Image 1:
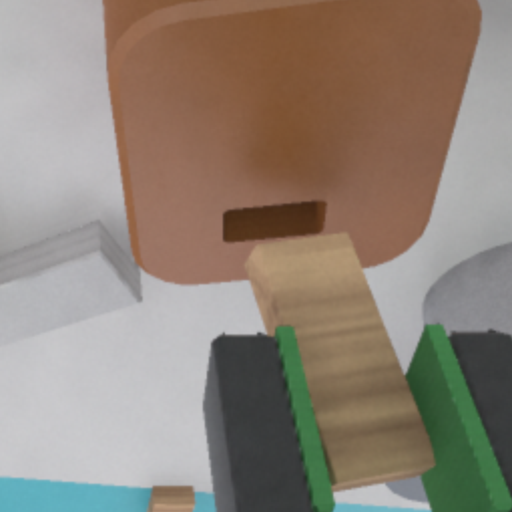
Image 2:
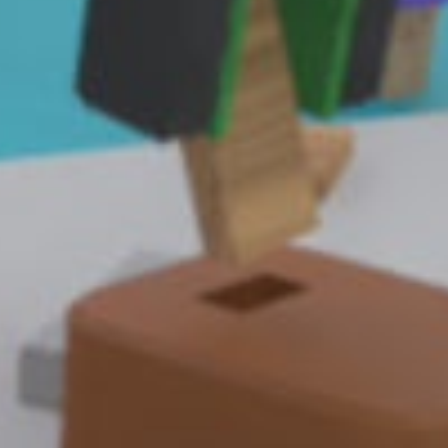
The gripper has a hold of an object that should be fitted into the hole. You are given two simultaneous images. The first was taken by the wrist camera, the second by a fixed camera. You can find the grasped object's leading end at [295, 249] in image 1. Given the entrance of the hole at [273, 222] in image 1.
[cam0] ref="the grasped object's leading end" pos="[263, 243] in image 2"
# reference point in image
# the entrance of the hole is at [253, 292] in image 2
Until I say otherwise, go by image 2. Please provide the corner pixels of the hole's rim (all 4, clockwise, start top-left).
[190, 298], [264, 272], [315, 287], [241, 314]
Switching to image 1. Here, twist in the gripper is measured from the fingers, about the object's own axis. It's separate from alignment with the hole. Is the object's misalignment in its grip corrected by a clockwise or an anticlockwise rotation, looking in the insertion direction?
Anticlockwise
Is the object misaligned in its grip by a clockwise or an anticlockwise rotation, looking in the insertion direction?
Clockwise
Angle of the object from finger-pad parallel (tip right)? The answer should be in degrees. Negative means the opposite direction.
-11.3
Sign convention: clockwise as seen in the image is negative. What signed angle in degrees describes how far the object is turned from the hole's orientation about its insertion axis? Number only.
-12.7
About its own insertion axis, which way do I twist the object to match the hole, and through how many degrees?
Counterclockwise, through 12.7 degrees.
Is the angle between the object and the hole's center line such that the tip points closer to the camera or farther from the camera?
closer
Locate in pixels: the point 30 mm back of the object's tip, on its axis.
[375, 471]
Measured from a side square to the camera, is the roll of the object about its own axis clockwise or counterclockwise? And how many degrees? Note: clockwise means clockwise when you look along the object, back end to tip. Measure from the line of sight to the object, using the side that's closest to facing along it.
clockwise, 27.0°
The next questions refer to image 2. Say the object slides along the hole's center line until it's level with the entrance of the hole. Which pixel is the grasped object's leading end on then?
[258, 300]
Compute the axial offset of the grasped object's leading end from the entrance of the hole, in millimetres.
6.8 mm
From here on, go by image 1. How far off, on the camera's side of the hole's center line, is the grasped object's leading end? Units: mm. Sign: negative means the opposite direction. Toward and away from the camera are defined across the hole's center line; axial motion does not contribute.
1.7
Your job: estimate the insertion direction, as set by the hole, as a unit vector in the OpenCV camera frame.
[0.01, -0.78, 0.63]
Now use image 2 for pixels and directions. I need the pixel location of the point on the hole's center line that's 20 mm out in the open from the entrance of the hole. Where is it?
[266, 124]
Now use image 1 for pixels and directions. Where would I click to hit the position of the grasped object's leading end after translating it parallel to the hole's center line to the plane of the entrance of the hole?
[286, 211]
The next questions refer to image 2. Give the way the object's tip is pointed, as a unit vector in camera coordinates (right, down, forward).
[0.23, 0.92, 0.30]
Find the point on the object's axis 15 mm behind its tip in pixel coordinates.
[236, 116]
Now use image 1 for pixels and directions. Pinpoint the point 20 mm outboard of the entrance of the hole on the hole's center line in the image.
[298, 342]
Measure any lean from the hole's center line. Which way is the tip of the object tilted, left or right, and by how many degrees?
Left, 6.5 degrees
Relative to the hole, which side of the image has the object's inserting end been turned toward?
Left
